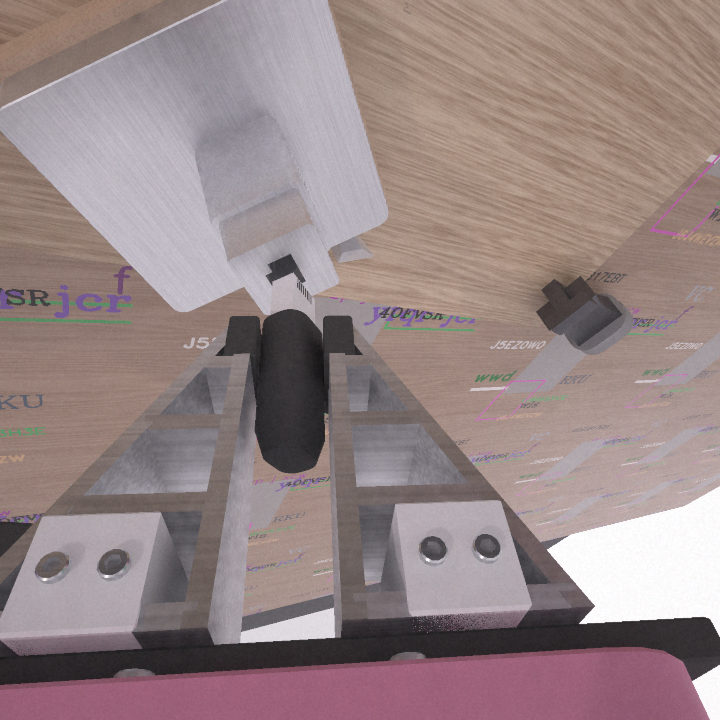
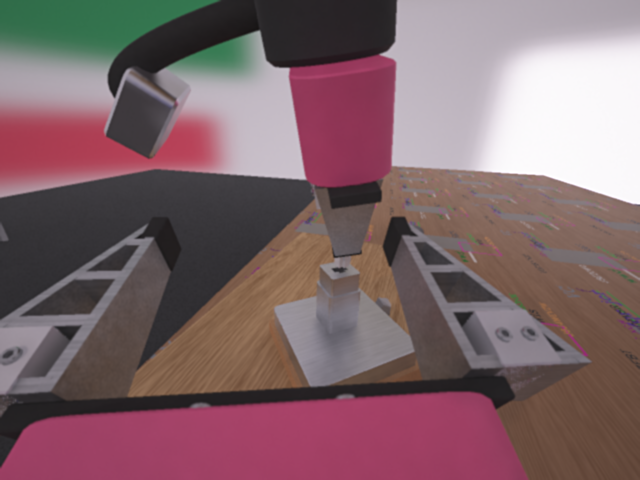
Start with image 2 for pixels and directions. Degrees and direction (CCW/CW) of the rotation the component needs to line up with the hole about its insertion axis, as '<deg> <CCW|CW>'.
9.6 CW
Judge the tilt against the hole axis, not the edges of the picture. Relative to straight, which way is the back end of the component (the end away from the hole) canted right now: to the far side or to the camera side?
Camera side
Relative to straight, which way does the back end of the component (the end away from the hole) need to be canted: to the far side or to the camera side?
Far side
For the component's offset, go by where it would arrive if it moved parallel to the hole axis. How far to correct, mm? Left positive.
2.0 mm
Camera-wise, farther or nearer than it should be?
Farther
